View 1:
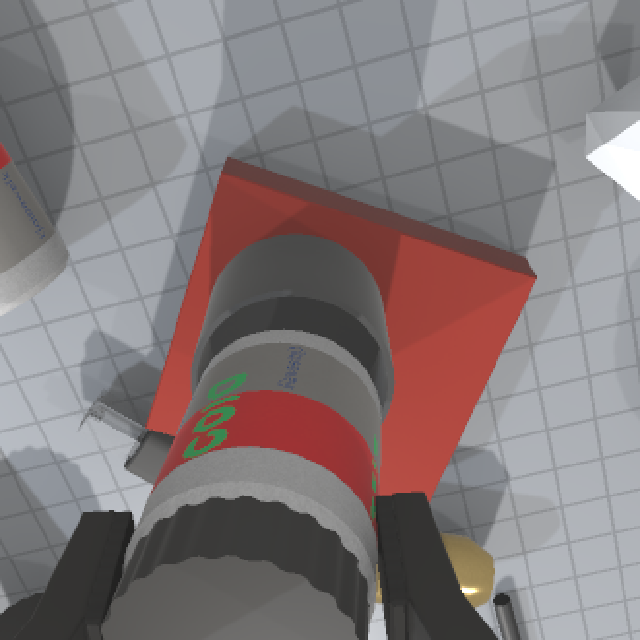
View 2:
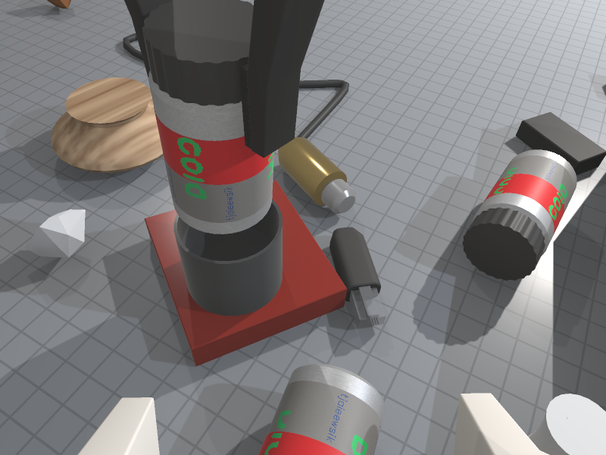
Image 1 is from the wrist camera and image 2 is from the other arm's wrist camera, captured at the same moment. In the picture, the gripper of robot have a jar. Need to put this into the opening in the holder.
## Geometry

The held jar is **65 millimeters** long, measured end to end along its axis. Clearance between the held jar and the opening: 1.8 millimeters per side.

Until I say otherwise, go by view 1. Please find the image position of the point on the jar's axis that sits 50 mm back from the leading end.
(250, 584)

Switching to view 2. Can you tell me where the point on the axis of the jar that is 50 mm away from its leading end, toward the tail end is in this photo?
(214, 78)

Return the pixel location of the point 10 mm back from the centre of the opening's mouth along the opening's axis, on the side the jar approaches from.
(226, 202)

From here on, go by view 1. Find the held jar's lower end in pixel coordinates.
(288, 410)

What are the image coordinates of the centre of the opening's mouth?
(292, 384)

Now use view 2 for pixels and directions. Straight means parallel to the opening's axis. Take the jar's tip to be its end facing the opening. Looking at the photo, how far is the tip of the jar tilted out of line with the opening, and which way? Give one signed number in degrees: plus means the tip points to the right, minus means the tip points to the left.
-2°

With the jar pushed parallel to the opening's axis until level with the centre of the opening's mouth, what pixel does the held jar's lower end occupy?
(226, 223)

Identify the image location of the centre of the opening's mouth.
(228, 221)

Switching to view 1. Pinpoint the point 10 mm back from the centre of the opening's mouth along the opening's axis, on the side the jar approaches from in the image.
(291, 409)

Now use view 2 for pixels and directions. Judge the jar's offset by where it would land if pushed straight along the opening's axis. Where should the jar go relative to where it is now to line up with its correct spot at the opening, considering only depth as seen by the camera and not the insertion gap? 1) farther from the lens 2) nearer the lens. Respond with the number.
1

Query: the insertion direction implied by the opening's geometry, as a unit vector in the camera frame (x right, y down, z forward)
[-0.03, 0.68, 0.74]

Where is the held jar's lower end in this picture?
(223, 199)

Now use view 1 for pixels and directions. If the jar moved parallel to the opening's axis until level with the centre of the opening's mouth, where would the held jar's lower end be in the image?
(290, 378)

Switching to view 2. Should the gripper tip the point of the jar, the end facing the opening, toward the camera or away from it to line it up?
Toward the camera
